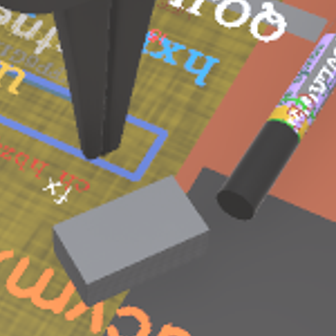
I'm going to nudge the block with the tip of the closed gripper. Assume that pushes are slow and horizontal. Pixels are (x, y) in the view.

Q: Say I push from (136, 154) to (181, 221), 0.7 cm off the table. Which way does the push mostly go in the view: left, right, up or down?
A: down

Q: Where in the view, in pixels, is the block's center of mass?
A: (130, 240)

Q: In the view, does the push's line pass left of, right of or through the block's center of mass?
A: Right of it

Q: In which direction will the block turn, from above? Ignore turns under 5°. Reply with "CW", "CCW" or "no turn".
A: CW
